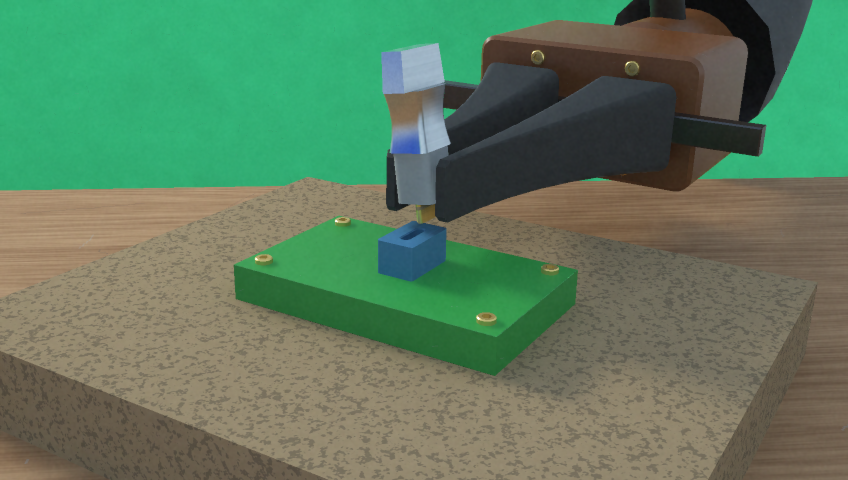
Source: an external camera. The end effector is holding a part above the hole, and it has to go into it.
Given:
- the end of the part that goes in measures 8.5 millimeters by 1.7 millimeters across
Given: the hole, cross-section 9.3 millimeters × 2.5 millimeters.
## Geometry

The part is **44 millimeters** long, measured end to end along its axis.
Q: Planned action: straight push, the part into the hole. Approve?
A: No. Tilt the part's top 7° right and 5° to the near side, pivoting on its lower end. Shift the part 3.8 mm left and 5.1 mm to the near side. Then push it straight in.

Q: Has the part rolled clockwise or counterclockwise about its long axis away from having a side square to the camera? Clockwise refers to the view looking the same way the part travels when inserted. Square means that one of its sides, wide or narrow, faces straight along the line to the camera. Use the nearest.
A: Clockwise
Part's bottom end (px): (427, 219)
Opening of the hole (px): (412, 233)
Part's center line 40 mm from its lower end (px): (412, 64)
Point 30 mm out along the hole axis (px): (414, 118)
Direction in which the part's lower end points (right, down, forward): [0.10, 0.96, 0.28]
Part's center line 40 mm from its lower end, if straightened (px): (430, 65)
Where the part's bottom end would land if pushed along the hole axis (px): (427, 227)
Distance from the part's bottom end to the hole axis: 6.3 mm
